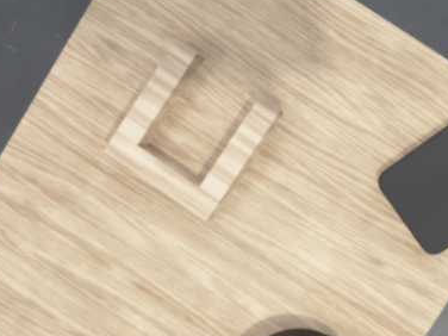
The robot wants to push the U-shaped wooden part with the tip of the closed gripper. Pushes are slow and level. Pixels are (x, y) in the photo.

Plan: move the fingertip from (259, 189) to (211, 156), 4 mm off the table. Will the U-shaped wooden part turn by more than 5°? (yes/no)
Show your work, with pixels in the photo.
In the photo, it goes mostly left.
The center of mass is at (188, 142).
The push's line passes through the center of mass.
Pushing left, through the center of mass, slides it with almost no turn.
Answer: no
